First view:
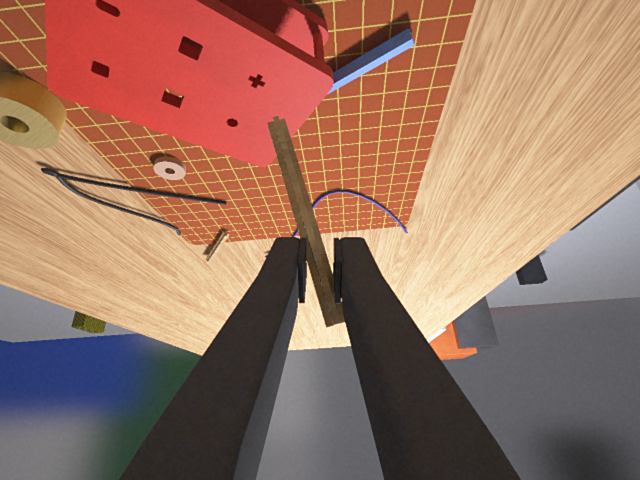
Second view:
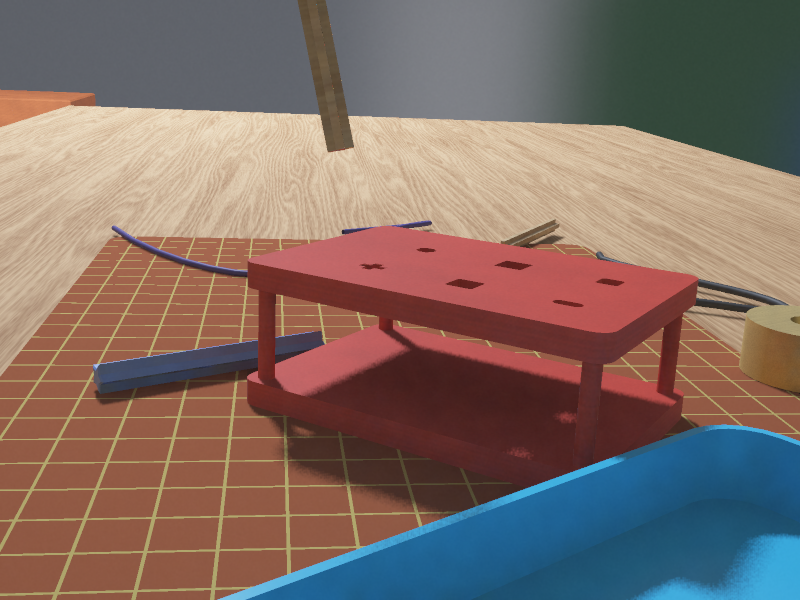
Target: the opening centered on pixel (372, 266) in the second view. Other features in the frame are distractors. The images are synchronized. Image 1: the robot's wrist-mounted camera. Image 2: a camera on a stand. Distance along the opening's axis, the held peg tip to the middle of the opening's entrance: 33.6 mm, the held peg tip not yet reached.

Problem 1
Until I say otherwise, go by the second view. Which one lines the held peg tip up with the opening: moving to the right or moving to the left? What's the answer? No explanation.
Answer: right
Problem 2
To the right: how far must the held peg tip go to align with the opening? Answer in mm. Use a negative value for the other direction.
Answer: 10
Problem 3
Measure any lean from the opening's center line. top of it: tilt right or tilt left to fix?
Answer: right
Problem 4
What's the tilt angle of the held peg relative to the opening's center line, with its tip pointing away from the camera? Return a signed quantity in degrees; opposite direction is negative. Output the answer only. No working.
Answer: -9
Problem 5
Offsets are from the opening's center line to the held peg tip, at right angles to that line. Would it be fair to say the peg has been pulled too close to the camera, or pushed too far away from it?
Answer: pulled
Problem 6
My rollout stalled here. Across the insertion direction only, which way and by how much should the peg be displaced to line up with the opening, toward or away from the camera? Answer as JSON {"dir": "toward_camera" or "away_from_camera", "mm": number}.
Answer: {"dir": "away_from_camera", "mm": 7}
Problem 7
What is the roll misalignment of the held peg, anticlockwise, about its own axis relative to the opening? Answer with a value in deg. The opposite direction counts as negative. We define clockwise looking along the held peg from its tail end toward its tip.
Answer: 35
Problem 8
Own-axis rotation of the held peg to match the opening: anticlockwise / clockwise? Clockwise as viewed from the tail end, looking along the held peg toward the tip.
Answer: clockwise
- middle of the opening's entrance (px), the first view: (256,81)
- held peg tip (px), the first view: (276,121)
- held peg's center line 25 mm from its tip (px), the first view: (292,175)
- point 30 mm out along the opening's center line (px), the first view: (254,129)
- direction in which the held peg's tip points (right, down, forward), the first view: [-0.28, -0.92, 0.28]
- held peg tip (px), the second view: (341,150)
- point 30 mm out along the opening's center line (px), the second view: (376,161)
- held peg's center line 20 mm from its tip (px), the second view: (326,75)
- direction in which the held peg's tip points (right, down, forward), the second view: [0.19, 0.98, 0.12]
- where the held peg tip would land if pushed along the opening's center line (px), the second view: (337,271)
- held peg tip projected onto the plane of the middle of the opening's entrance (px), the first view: (276,65)
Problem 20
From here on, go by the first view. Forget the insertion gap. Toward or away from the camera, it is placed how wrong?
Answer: Too much toward the camera
